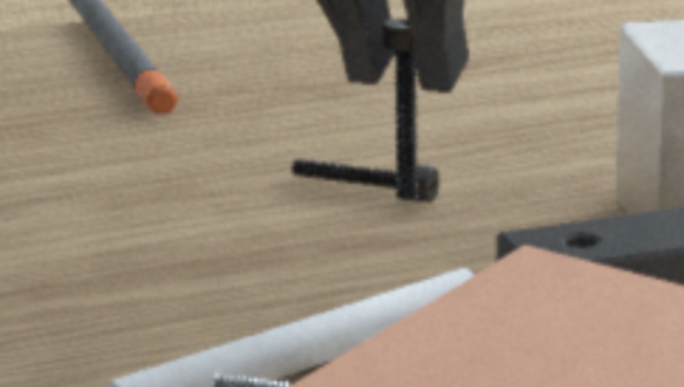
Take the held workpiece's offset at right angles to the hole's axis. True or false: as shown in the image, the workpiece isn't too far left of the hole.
False
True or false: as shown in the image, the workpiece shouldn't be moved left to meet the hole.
True
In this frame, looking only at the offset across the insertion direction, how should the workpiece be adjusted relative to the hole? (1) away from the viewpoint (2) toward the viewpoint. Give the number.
2
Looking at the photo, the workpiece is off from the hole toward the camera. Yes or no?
No
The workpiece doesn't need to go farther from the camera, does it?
No, it doesn't.
